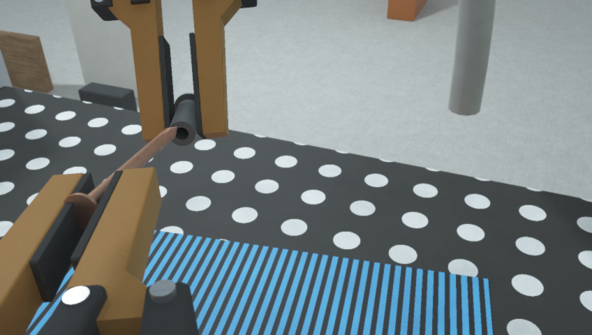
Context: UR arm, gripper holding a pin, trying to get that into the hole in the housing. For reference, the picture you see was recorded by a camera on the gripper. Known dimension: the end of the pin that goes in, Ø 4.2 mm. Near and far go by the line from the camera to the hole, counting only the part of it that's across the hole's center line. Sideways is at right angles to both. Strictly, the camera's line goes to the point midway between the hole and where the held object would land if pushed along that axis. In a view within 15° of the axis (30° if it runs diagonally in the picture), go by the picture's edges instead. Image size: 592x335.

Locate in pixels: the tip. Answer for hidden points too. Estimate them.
(176, 127)
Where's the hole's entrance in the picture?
(181, 133)
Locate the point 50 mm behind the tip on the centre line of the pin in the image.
(108, 187)
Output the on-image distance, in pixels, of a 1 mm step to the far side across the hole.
2.5
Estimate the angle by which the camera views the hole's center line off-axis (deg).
25°
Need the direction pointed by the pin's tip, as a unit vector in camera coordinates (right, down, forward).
[0.16, -0.38, 0.91]
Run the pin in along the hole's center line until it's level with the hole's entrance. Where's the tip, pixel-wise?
(178, 121)
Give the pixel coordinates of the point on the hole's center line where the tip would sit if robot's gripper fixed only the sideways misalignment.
(179, 140)
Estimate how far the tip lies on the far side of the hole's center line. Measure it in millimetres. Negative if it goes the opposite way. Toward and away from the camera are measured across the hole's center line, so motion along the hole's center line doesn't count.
-4
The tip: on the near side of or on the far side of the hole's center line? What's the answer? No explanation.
Near side
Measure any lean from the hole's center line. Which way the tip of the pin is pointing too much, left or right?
It points too much to the right.
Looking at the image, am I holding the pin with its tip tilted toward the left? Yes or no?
No
